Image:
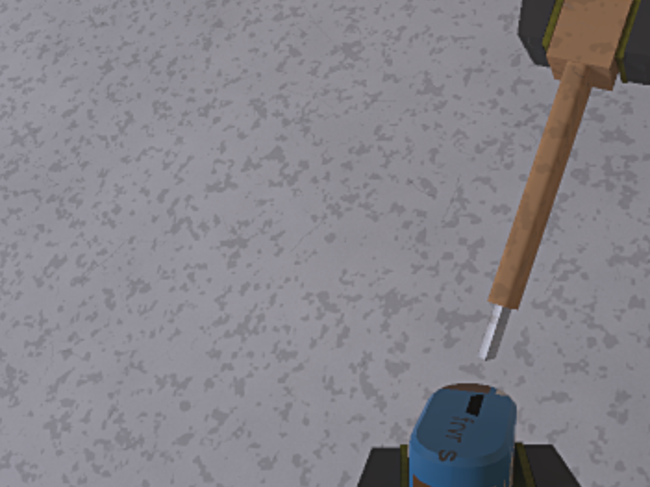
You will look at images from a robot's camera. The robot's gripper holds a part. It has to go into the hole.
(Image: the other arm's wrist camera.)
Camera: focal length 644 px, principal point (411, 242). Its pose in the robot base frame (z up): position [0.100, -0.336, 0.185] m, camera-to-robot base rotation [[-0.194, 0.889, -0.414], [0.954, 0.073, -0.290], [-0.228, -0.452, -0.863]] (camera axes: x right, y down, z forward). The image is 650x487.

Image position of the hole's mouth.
(474, 404)
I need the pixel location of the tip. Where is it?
(485, 357)
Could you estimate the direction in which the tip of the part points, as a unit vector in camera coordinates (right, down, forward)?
[-0.32, 0.95, -0.01]
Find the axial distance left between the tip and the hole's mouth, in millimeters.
6.8
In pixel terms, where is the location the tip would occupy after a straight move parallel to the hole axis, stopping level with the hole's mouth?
(484, 391)
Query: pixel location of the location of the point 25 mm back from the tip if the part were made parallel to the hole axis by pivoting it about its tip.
(490, 226)
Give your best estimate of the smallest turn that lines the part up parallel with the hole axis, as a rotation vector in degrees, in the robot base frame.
[8, 16, 11]
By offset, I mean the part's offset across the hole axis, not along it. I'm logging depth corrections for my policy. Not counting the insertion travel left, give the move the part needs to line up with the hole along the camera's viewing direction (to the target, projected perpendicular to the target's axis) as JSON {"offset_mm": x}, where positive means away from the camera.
{"offset_mm": -5.6}
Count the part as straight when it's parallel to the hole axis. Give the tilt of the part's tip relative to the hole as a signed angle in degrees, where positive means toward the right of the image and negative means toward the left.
-16°
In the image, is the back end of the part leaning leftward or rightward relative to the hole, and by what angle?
Rightward, 16°
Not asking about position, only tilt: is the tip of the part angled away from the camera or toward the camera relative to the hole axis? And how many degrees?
14° toward
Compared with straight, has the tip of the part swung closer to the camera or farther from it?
closer
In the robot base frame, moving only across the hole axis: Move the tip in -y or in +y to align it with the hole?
-y
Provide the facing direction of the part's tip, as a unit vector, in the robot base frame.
[0.91, -0.23, -0.35]
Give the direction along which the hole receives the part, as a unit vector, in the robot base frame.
[0.79, 0.00, -0.61]
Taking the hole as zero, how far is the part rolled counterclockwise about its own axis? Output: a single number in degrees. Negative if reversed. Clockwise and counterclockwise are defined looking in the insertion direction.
-9
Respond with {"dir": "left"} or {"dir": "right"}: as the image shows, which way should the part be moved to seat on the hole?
{"dir": "left"}
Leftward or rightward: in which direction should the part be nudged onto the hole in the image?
Leftward
